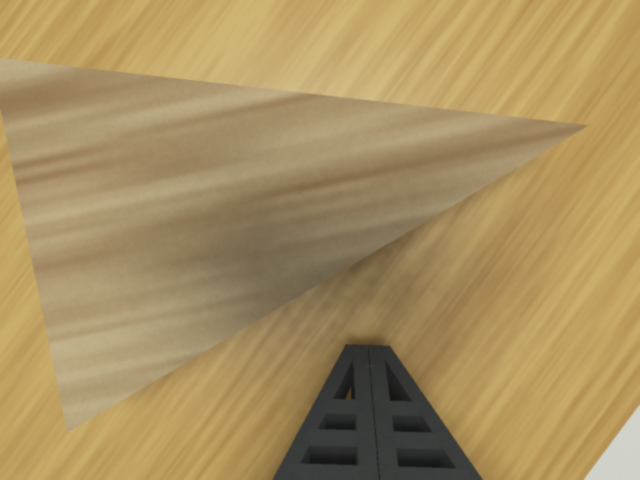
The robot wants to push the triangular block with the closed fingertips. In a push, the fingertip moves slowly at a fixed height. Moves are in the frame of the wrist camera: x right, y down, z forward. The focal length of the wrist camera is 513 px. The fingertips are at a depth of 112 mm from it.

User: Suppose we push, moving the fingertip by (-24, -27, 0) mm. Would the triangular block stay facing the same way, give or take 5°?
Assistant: Yes.
